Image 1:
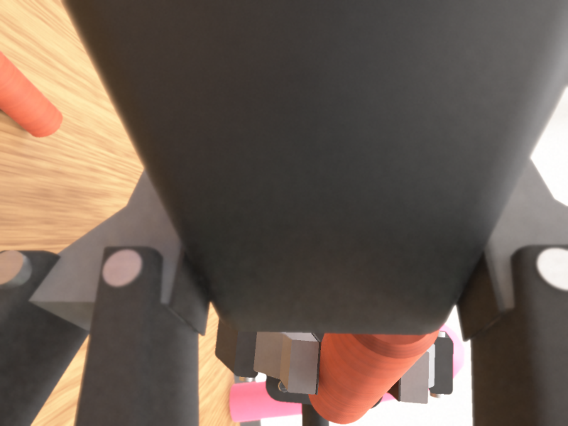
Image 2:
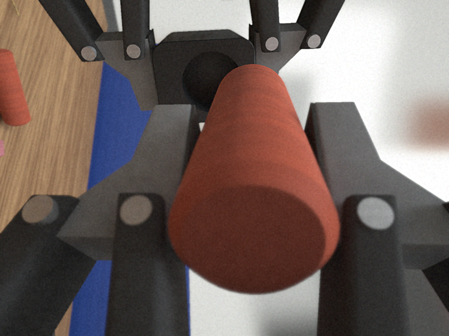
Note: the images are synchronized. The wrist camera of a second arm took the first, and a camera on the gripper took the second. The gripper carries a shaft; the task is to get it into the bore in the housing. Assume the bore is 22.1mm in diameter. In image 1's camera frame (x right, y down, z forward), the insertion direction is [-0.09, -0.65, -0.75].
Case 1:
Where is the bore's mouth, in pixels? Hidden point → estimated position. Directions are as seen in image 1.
(341, 251)

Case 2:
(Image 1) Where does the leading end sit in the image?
(392, 303)

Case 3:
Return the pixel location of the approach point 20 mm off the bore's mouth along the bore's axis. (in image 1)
(339, 306)

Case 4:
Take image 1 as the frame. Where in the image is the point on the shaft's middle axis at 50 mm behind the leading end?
(346, 376)

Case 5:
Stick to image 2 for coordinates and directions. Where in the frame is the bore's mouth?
(212, 83)

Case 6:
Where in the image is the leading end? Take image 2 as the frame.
(251, 99)

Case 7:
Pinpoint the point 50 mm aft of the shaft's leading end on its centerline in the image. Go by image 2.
(251, 184)

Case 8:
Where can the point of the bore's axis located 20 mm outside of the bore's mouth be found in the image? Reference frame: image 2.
(215, 97)

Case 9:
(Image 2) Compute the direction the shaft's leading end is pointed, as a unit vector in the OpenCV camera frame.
[0.08, -0.48, 0.87]

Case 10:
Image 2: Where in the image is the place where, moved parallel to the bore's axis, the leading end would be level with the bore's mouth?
(242, 84)

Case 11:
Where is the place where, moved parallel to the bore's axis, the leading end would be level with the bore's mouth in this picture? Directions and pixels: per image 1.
(406, 245)

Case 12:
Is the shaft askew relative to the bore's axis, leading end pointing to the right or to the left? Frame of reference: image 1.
right

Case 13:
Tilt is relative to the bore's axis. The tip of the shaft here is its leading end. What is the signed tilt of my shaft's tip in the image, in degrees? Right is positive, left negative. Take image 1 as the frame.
9°

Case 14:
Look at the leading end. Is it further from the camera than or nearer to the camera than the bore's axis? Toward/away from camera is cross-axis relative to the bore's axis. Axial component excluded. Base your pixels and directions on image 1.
further

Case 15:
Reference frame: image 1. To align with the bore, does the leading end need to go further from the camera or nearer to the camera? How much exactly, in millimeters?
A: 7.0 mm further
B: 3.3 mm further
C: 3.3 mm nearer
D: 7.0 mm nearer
C

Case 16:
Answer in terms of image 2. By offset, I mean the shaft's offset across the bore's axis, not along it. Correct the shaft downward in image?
No

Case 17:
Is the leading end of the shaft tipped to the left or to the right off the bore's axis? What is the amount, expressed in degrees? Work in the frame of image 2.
right, 9 degrees
